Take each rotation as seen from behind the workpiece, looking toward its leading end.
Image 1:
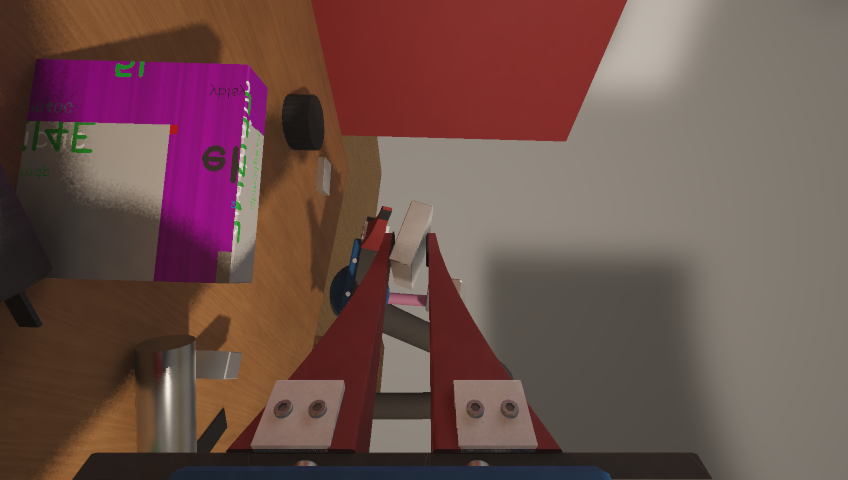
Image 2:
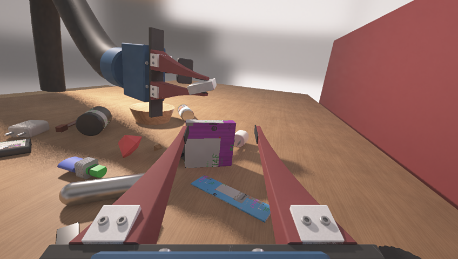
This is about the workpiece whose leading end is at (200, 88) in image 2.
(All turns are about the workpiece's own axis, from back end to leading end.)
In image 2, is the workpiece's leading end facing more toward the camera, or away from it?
toward
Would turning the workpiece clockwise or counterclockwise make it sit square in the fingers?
counterclockwise
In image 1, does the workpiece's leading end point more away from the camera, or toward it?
away
